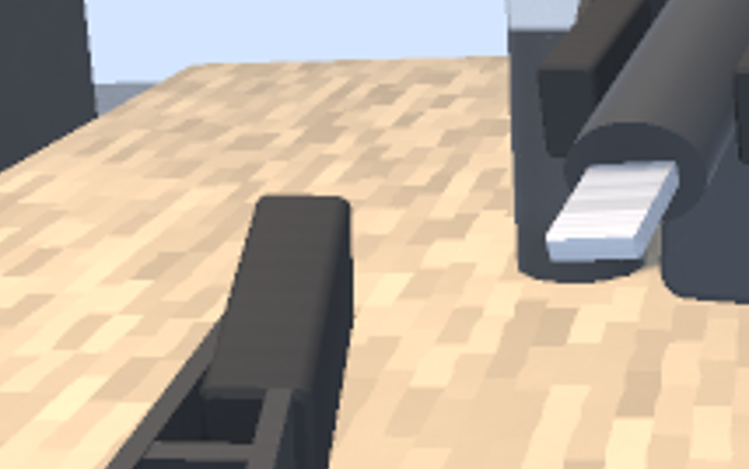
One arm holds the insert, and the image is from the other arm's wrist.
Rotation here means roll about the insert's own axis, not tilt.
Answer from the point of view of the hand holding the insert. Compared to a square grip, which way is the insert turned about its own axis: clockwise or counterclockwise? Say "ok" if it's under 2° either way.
Clockwise
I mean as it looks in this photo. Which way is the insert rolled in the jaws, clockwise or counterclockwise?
Counterclockwise
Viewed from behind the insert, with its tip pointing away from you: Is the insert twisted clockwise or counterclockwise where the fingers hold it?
Clockwise
